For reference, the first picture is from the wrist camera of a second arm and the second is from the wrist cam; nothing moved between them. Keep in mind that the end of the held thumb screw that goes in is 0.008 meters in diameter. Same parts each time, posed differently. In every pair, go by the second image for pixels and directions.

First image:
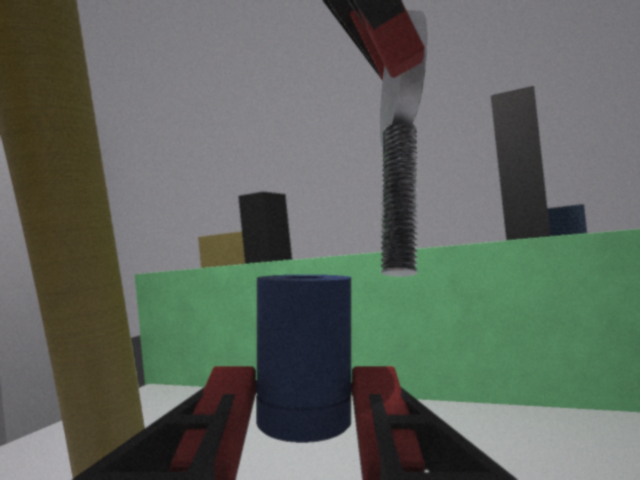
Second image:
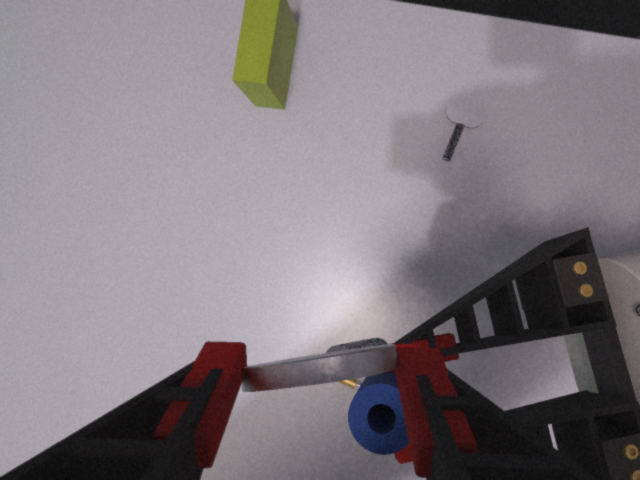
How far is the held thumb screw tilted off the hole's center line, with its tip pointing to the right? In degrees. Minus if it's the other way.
13
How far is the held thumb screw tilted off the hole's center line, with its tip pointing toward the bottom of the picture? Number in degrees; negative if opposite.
0
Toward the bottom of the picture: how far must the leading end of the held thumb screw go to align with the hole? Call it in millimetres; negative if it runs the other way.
20
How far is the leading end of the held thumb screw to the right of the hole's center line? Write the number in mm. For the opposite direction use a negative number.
-1
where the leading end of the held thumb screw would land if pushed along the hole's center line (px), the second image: [378, 350]

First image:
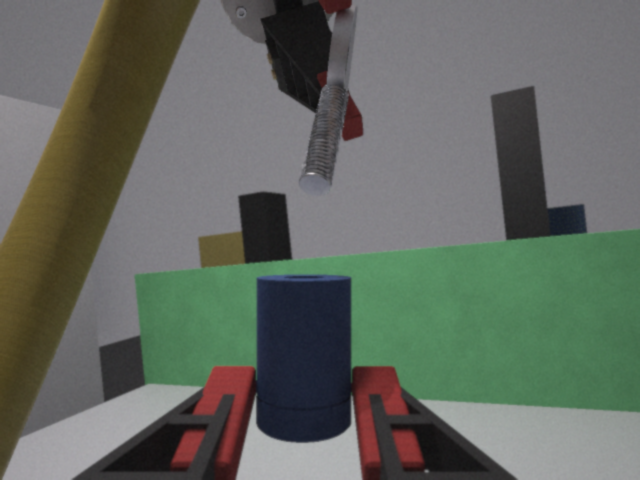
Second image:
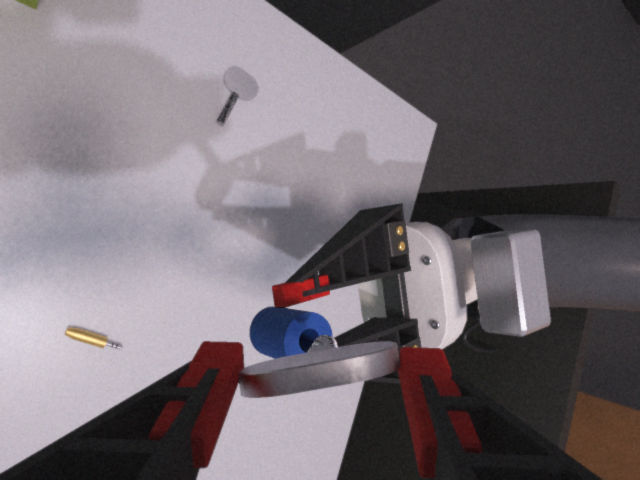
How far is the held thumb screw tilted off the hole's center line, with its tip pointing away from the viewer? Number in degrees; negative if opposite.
34
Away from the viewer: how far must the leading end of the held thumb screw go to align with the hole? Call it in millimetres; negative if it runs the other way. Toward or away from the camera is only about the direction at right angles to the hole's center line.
7
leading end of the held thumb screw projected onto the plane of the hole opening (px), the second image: [293, 338]

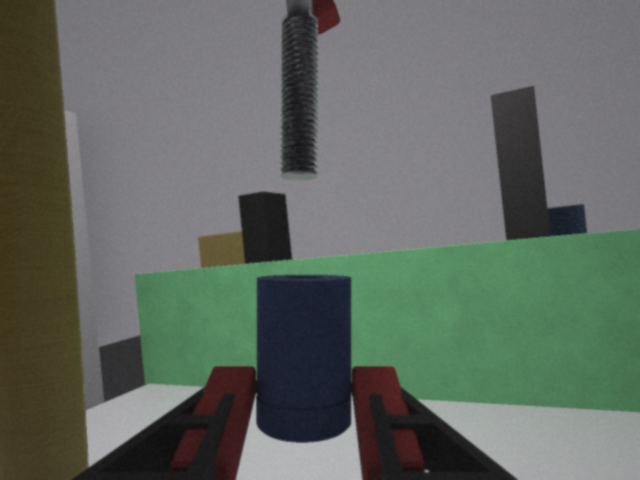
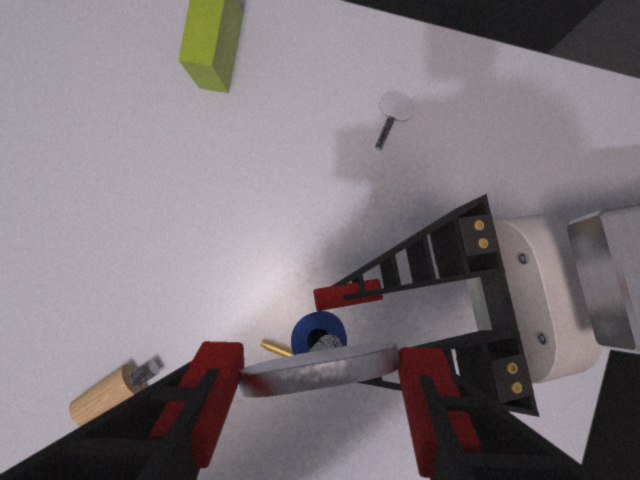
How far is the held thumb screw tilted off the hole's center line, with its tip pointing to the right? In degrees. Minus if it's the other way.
2
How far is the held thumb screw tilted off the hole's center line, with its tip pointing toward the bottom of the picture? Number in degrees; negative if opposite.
0
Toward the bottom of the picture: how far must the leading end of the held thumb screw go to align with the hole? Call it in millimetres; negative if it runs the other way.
0
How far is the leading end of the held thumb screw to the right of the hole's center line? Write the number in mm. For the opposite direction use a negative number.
4
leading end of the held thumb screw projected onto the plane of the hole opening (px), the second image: [330, 341]

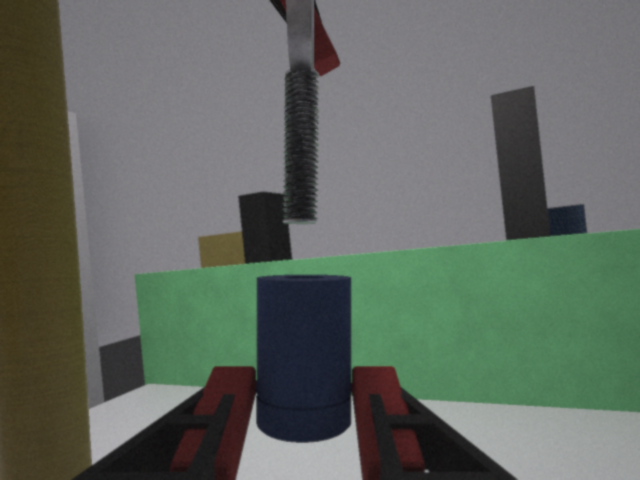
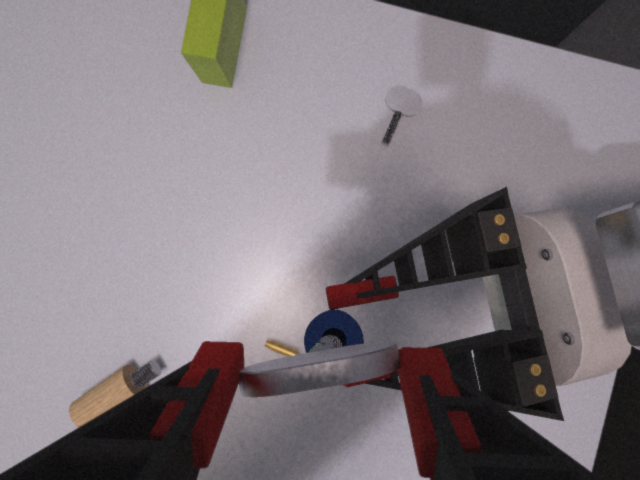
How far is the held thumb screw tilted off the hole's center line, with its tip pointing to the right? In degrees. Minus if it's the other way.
2
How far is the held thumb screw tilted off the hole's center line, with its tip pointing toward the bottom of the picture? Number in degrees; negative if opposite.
0
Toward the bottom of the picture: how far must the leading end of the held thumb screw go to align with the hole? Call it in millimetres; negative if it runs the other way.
-1
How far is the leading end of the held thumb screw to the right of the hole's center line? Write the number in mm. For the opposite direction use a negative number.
-1
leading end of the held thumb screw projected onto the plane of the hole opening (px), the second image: [330, 344]
